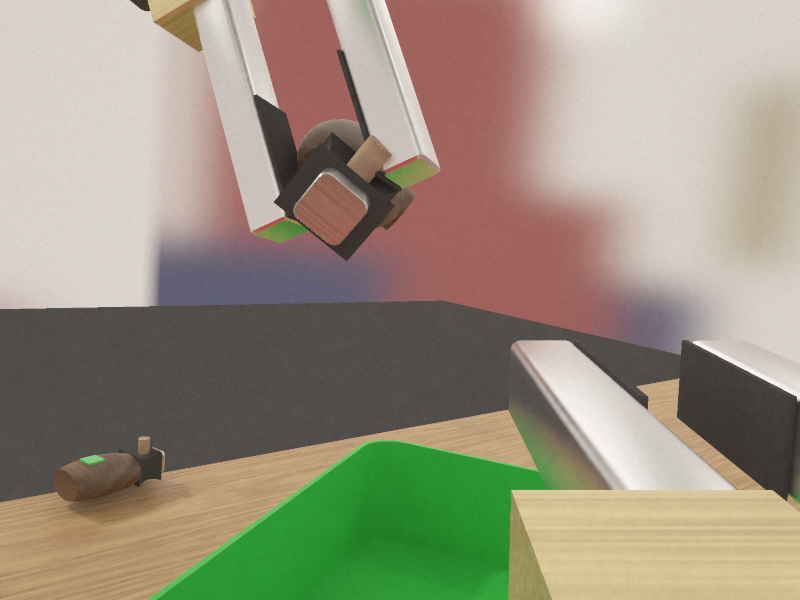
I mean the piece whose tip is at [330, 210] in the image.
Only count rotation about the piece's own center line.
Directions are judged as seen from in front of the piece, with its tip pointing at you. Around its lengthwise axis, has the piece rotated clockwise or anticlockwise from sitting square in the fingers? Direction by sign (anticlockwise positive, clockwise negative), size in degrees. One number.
+24
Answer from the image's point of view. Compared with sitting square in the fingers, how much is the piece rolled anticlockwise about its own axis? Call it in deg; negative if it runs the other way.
+24
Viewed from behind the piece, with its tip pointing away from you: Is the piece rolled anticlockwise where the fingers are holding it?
no
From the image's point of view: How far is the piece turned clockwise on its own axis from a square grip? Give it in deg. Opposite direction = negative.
-24
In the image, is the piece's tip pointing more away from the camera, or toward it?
toward
